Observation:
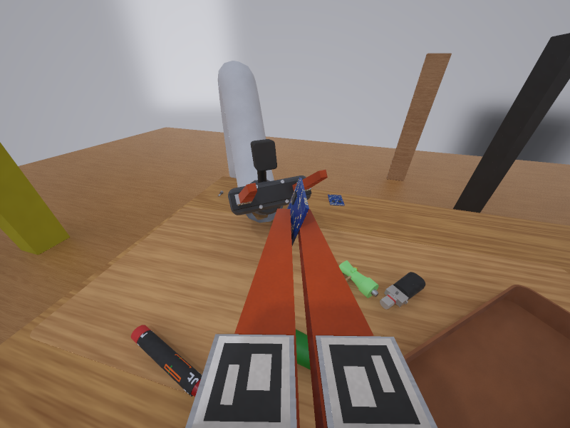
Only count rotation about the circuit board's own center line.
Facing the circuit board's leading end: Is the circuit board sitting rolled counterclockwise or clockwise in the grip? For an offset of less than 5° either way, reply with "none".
counterclockwise
